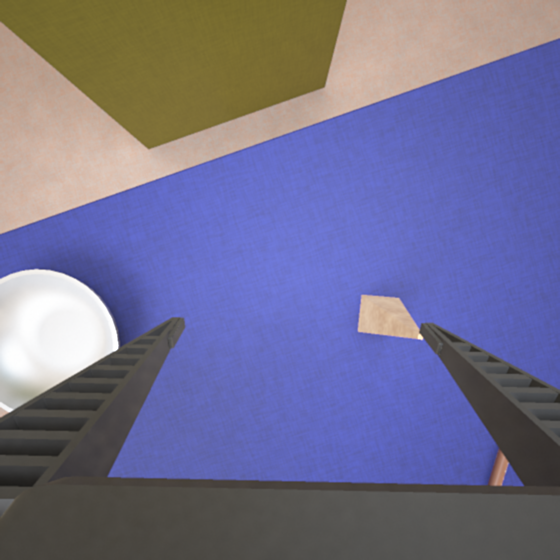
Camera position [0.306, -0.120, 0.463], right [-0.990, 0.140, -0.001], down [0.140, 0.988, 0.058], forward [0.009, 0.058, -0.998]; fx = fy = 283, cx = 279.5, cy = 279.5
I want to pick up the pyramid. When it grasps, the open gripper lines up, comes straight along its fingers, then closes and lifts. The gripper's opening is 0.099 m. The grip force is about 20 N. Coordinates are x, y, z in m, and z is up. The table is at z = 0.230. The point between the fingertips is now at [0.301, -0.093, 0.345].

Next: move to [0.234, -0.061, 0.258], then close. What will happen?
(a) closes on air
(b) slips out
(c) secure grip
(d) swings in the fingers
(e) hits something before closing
c

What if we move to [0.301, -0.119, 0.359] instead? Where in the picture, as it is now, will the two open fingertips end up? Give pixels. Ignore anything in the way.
[160, 260] and [430, 266]

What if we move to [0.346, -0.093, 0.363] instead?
[43, 350] and [318, 356]

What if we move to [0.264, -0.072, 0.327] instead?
[278, 347] and [482, 351]

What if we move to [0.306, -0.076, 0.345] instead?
[180, 362] and [412, 368]
